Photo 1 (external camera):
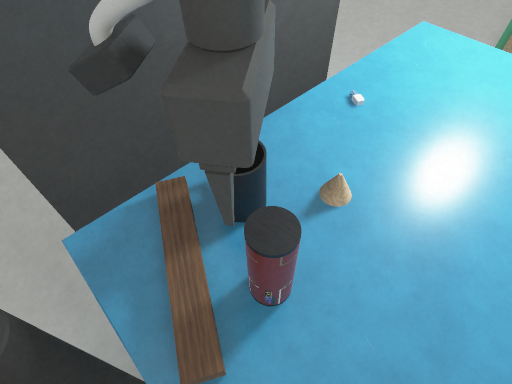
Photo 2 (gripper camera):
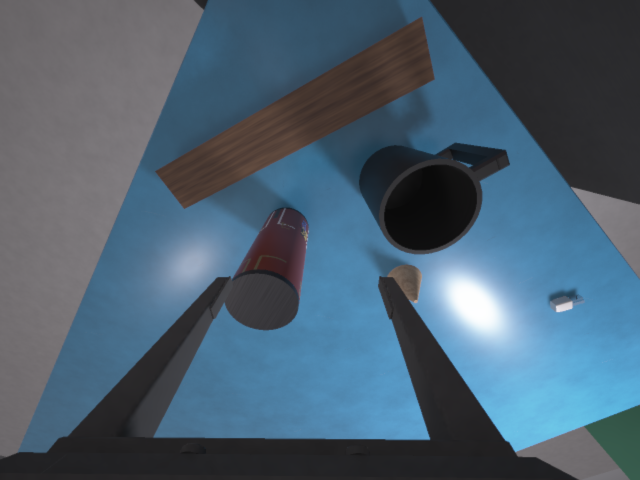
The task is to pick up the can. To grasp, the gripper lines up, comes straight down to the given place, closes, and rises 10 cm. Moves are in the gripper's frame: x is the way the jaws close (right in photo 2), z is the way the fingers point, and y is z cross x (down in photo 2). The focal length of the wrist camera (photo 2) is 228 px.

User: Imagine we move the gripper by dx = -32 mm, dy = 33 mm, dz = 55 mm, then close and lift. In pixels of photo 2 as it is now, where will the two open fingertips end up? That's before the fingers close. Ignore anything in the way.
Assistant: [224, 273] and [321, 273]

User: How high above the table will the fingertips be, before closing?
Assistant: 100 mm

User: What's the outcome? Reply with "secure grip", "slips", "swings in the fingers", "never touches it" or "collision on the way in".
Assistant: secure grip
